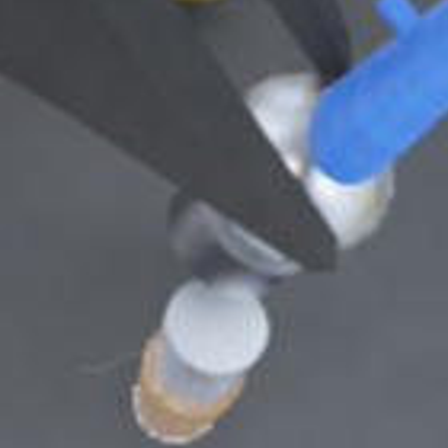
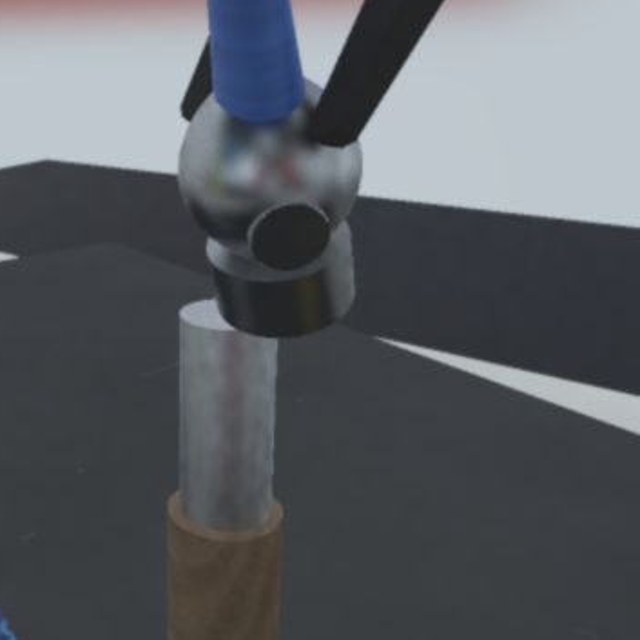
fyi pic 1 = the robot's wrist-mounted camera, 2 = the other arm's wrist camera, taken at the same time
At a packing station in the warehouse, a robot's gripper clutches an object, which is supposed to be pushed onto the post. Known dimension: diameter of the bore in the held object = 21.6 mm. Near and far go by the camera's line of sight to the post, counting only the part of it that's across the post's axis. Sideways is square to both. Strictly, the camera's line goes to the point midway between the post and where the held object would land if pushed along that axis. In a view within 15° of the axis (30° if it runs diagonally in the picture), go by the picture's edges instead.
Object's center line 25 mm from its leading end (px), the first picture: (296, 180)
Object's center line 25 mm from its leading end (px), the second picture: (269, 182)
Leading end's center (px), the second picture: (284, 296)
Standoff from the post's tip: 8.0 mm
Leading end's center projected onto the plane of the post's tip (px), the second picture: (282, 335)
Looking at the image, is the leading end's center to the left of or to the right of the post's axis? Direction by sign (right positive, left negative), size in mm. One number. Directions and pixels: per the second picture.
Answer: 10.6
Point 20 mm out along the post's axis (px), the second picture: (230, 219)
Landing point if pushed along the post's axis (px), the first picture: (223, 249)
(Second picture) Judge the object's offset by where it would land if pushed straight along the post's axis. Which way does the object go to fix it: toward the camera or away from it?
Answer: Away from the camera, 11.8 mm.
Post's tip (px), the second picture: (228, 313)
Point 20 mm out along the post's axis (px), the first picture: (231, 299)
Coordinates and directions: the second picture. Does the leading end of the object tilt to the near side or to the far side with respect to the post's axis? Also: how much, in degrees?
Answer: 20° to the far side
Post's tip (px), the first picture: (218, 325)
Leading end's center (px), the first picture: (229, 237)
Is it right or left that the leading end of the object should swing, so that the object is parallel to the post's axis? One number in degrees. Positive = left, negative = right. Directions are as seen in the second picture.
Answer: 8
